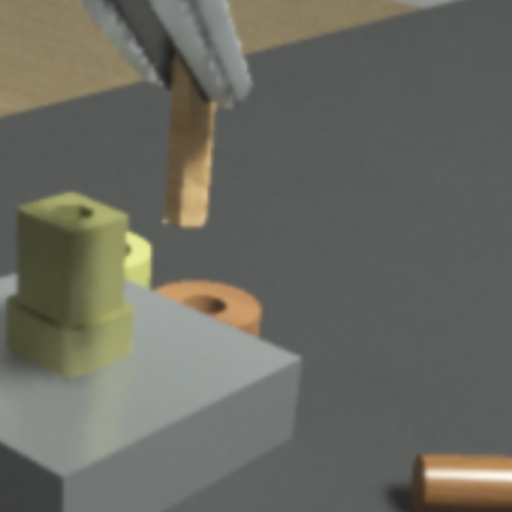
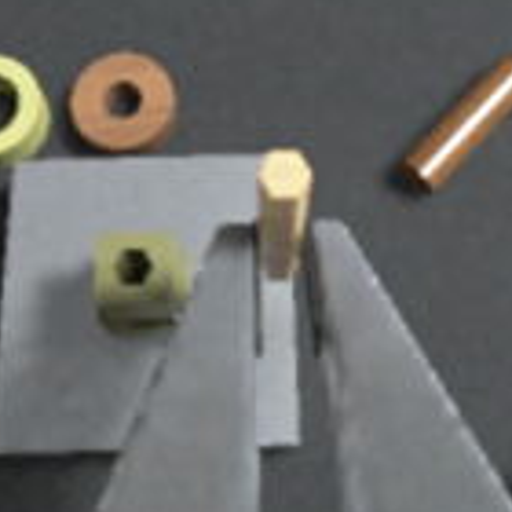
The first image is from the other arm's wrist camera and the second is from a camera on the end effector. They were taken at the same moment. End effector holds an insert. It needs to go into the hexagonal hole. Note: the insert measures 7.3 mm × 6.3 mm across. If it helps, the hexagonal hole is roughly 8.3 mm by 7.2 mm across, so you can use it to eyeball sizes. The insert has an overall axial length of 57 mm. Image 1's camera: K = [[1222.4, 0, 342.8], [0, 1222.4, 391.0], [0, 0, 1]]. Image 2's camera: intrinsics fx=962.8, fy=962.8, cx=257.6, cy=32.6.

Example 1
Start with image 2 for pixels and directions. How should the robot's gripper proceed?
Shift the insert 28 mm left and 1 mm up in the image. Then push it straight in.
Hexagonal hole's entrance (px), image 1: [73, 211]
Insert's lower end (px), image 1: [184, 220]
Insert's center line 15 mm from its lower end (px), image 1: [191, 132]
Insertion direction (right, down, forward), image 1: [-0.13, 0.87, 0.47]
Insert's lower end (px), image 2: [277, 265]
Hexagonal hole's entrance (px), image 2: [133, 266]
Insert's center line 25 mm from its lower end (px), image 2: [280, 232]
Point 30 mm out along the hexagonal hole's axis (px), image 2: [111, 228]
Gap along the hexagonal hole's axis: 8 mm
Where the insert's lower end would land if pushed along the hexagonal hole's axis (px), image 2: [277, 274]
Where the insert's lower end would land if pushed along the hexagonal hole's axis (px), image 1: [181, 265]

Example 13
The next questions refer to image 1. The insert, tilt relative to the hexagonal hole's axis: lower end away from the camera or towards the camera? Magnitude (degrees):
0 degrees
